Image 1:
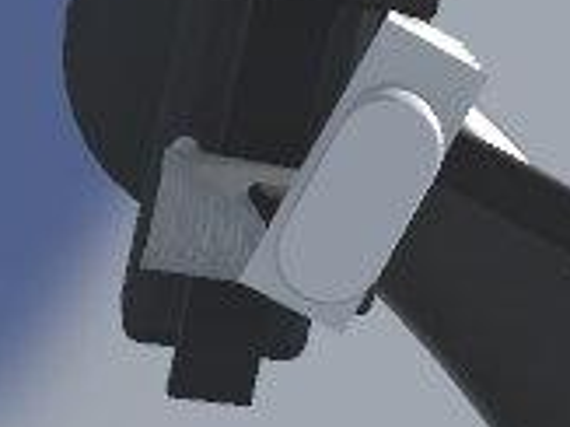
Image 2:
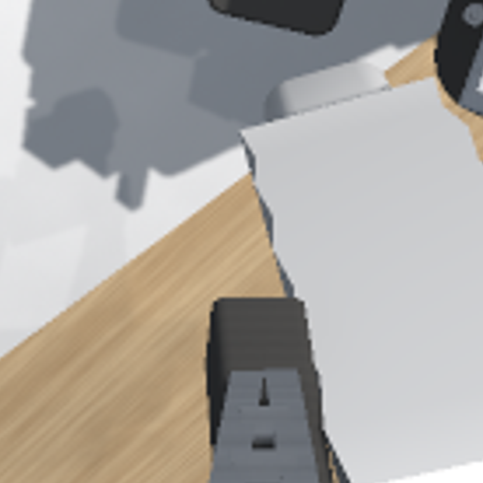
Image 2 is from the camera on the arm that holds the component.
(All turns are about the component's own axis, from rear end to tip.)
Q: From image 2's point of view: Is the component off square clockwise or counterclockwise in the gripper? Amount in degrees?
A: counterclockwise, 17 degrees
